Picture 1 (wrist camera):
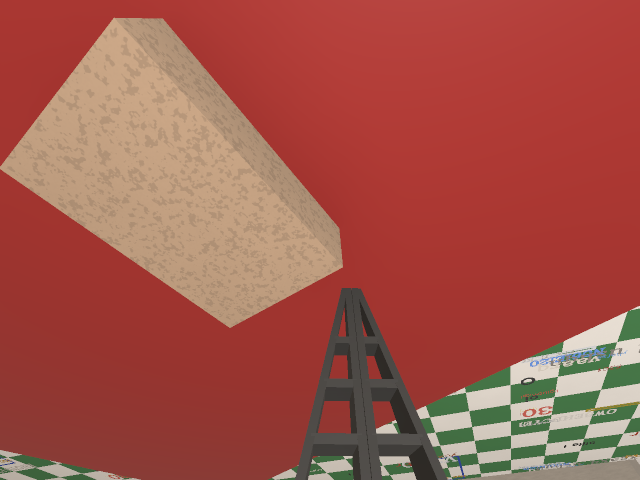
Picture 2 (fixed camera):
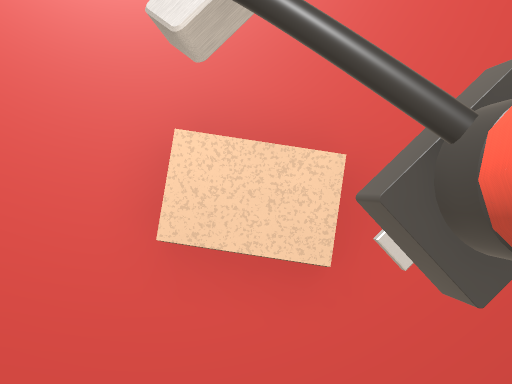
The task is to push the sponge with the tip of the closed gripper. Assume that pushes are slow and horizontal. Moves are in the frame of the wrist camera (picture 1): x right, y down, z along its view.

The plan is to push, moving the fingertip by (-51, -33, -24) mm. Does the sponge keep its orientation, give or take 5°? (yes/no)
yes

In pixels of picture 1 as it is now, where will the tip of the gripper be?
(230, 221)

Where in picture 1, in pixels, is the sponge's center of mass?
(203, 204)

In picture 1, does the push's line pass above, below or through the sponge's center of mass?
Through it
